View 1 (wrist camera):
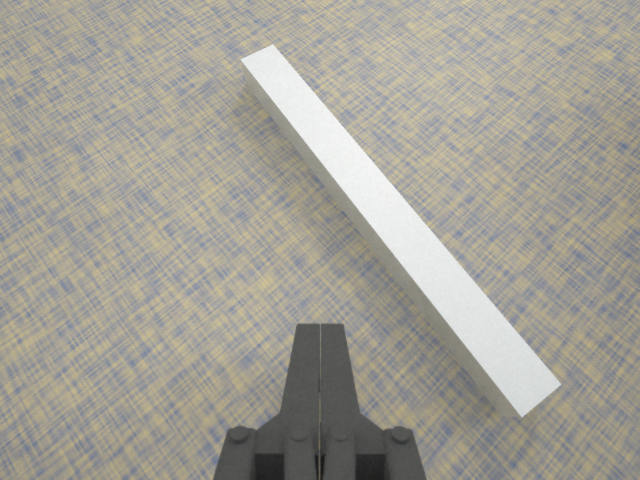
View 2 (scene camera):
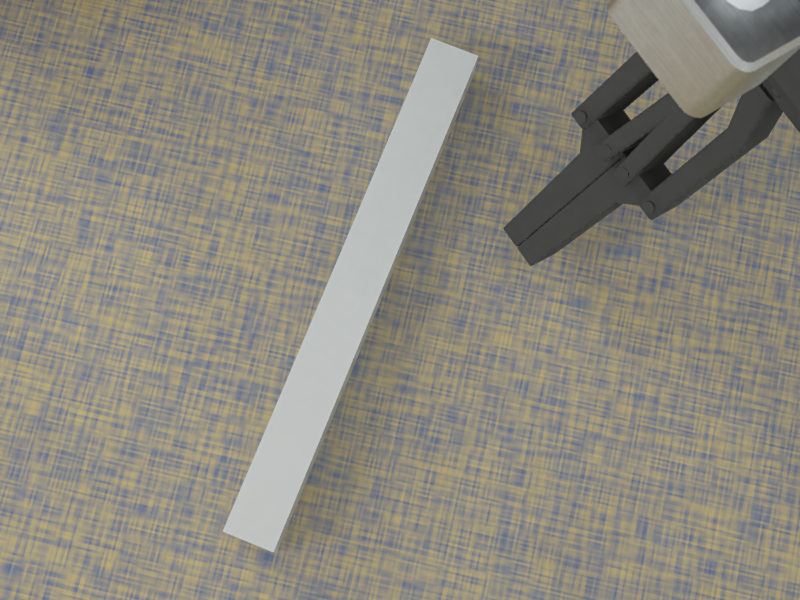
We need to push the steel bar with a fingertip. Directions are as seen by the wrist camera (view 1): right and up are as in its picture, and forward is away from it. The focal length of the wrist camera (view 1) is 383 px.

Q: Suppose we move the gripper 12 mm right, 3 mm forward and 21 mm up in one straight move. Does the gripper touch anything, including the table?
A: No
